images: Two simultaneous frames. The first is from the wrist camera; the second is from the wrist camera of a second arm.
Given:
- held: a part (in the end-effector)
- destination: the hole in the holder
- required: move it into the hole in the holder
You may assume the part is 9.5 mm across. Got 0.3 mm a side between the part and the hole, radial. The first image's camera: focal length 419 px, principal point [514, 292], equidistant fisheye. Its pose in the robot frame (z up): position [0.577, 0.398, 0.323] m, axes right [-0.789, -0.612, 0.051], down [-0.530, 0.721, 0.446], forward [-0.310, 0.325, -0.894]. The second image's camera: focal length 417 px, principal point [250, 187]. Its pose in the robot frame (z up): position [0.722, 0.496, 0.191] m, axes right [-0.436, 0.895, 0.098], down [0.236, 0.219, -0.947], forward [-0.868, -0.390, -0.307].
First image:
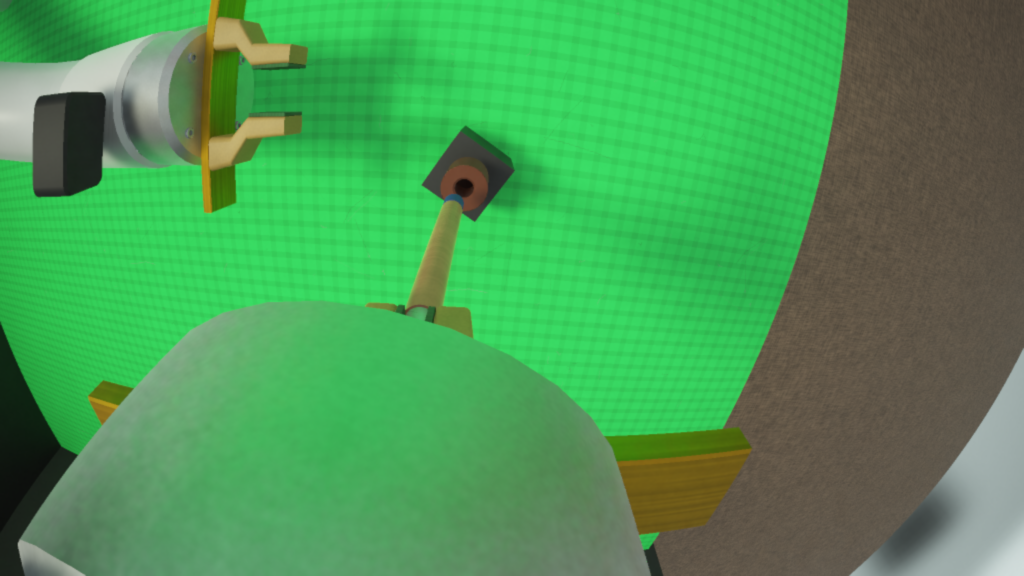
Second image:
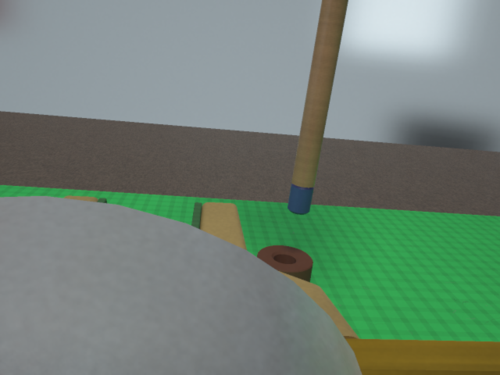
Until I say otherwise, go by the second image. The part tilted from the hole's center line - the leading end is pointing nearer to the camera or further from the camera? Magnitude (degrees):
0.7 deg nearer

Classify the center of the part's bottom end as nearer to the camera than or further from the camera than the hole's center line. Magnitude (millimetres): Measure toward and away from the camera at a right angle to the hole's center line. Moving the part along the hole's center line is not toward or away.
2.6 mm nearer

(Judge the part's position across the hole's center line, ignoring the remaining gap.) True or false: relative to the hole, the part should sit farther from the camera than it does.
True

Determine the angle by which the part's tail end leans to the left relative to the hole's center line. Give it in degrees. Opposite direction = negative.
-1.7

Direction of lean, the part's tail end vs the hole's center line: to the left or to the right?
right

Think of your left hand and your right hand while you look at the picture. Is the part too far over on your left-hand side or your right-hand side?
It's too far over on the right-hand side.

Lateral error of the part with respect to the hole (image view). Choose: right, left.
Right
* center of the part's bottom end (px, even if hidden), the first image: [454, 202]
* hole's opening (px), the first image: [464, 188]
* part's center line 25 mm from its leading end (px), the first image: [449, 219]
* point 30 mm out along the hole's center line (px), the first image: [460, 202]
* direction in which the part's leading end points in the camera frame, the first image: [-0.05, -0.47, 0.88]
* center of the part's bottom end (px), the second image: [298, 211]
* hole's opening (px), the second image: [285, 257]
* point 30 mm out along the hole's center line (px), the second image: [293, 194]
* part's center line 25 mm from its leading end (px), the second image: [308, 154]
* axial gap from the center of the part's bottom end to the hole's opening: 23.5 mm
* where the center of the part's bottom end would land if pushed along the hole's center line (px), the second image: [291, 261]
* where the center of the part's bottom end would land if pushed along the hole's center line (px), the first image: [457, 192]

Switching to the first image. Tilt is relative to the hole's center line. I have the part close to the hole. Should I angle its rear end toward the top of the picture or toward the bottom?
Top
